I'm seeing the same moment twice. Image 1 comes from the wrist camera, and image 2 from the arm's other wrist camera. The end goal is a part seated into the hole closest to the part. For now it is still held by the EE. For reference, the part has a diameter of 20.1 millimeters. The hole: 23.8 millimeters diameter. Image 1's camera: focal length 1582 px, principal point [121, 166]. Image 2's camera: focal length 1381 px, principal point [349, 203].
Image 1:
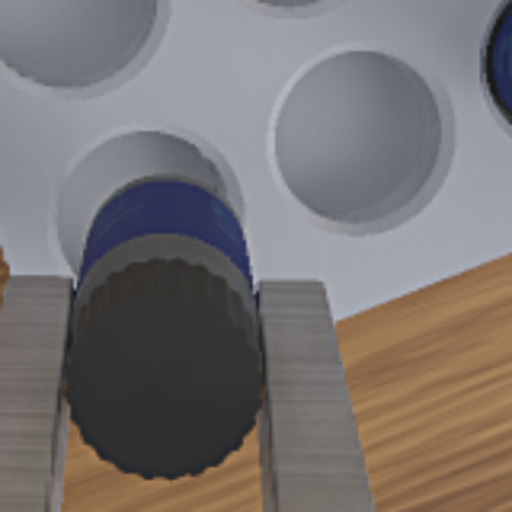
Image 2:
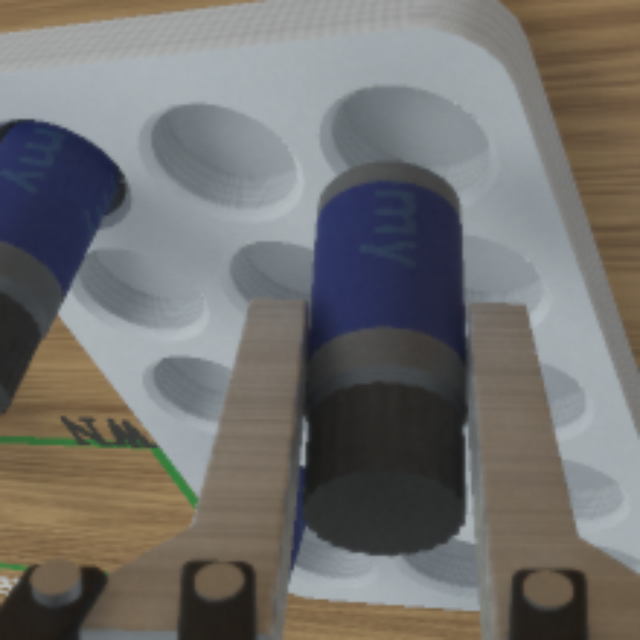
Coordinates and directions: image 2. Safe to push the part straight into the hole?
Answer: No. Swing the part's back end 12° left and 5° away from the camera, pivoting on its leading end. Then guide it straight in.
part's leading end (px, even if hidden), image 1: [166, 247]
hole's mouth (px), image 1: [147, 221]
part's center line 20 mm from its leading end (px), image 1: [165, 294]
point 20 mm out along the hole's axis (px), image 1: [179, 254]
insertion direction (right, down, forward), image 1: [-0.18, -0.17, 0.97]
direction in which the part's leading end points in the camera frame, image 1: [0.03, -0.22, 0.98]
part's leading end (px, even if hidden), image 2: [389, 201]
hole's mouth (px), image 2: [408, 152]
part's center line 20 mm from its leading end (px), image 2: [387, 313]
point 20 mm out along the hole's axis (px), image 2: [376, 257]
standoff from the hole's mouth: 10.8 mm
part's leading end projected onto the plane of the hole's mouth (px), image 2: [406, 146]
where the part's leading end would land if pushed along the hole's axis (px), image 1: [148, 229]
